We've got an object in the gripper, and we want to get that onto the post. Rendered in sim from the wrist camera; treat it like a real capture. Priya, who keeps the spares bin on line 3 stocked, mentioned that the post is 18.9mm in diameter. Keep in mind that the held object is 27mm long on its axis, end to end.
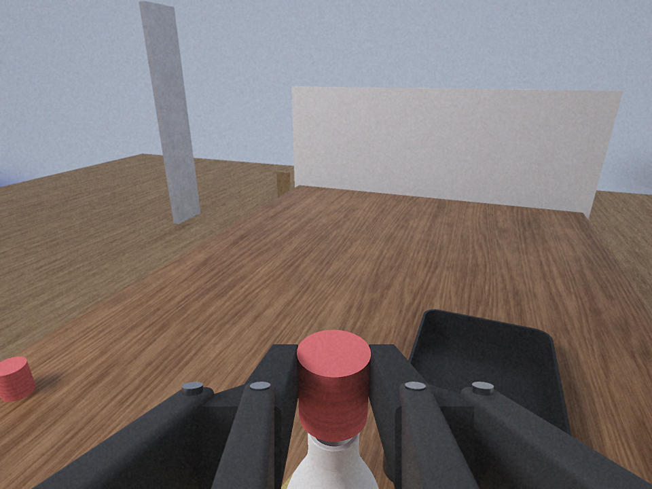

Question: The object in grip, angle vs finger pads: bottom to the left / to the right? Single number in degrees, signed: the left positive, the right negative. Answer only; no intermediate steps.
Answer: 0
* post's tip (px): (333, 428)
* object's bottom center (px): (333, 413)
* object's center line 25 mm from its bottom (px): (333, 357)
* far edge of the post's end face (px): (333, 408)
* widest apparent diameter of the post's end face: 52 px
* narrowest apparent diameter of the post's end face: 42 px
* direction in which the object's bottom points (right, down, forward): [0.00, 0.92, 0.39]
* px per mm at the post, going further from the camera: 2.2
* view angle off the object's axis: 44°
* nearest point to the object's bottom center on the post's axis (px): (333, 414)
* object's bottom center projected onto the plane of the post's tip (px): (333, 427)
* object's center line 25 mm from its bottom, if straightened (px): (333, 357)
